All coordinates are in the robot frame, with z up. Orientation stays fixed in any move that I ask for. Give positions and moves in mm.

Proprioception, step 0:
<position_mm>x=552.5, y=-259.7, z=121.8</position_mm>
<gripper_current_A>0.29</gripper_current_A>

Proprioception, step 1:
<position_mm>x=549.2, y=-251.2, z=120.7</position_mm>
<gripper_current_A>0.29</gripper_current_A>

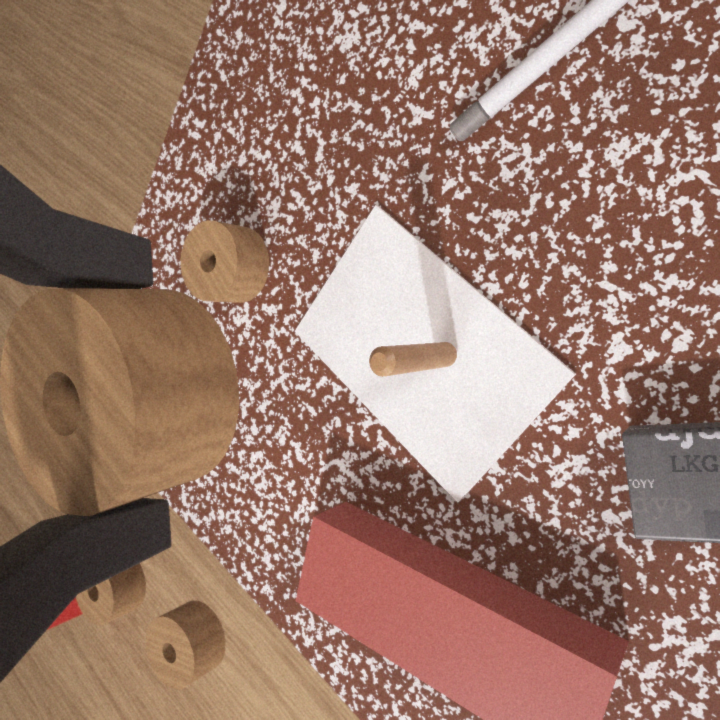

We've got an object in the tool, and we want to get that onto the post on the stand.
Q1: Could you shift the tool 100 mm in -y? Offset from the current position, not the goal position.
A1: x=0.0, y=-100.0, z=0.0
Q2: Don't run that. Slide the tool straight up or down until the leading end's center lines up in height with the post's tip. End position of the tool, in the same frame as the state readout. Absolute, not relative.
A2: x=549.2, y=-251.2, z=38.6
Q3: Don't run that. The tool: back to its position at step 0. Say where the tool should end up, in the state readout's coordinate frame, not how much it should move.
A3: x=552.5, y=-259.7, z=121.8
